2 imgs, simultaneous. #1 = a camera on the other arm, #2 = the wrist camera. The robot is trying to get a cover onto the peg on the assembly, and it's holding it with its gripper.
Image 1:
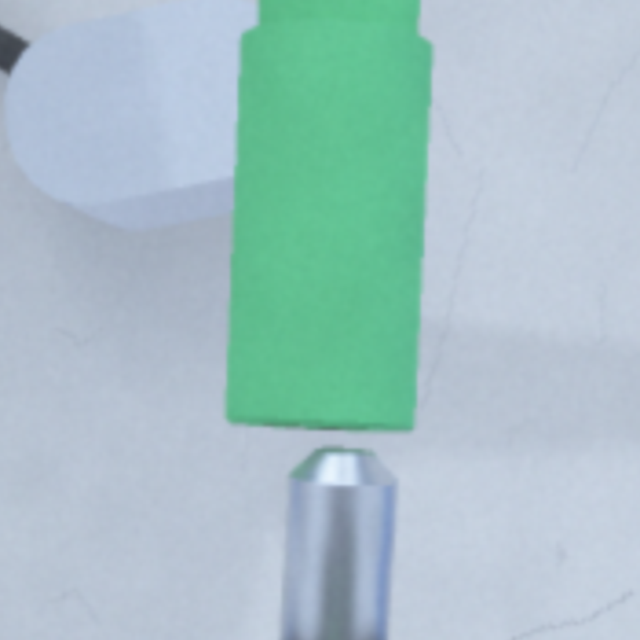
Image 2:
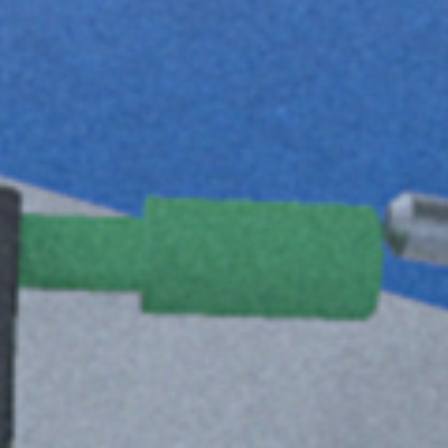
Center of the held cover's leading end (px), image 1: (319, 428)
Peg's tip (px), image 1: (345, 451)
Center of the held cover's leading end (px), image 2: (370, 263)
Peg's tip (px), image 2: (386, 222)
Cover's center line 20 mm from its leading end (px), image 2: (161, 256)
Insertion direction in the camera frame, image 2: [0.99, 0.16, 0.04]
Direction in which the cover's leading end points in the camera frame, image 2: [1.00, 0.04, -0.01]
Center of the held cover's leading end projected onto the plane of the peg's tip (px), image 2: (378, 264)
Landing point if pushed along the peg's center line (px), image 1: (318, 442)
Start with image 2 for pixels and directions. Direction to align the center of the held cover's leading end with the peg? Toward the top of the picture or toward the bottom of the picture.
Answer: Up
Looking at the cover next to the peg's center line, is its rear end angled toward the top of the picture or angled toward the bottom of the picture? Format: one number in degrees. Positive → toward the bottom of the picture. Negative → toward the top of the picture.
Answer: 7
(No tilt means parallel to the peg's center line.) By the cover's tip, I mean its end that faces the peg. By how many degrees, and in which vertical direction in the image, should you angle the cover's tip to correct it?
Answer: 7° down
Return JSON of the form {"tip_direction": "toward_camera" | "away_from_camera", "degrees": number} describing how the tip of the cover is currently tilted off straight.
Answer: {"tip_direction": "toward_camera", "degrees": 3}
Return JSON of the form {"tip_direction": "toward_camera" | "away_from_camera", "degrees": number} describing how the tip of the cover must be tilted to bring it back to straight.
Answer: {"tip_direction": "away_from_camera", "degrees": 3}
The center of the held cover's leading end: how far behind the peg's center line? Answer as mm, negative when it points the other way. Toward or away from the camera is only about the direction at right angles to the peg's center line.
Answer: 0.5
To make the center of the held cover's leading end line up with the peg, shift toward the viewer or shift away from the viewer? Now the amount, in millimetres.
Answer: 0.5 mm toward
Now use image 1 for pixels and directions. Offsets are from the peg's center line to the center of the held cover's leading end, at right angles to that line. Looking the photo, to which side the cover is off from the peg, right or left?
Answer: Left
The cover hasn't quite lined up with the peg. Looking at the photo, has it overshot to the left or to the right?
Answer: It has overshot to the left.
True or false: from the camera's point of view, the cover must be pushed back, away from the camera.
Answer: False
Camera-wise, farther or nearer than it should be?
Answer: Farther
